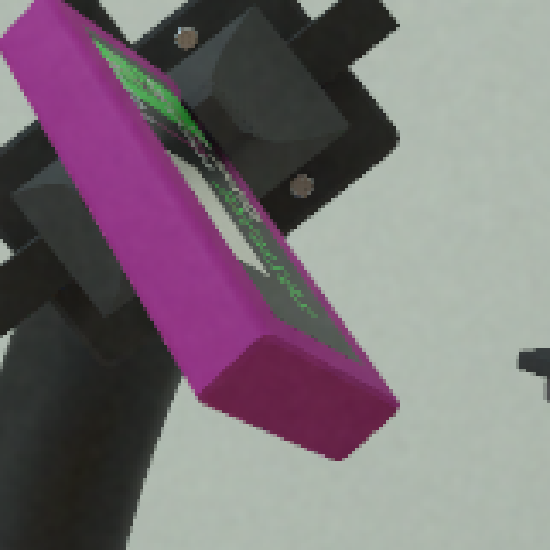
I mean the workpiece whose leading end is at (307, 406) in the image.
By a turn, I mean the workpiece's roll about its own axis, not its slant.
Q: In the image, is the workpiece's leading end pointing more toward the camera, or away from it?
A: toward

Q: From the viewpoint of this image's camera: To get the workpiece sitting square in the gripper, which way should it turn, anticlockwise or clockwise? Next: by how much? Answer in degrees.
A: 13 degrees clockwise

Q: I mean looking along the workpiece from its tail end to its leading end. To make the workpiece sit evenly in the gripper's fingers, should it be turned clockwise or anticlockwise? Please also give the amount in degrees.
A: 13 degrees anticlockwise

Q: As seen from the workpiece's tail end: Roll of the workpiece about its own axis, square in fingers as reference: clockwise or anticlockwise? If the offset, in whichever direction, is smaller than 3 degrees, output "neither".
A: clockwise

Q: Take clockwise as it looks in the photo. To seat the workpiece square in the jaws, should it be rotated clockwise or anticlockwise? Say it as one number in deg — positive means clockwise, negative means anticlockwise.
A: 13
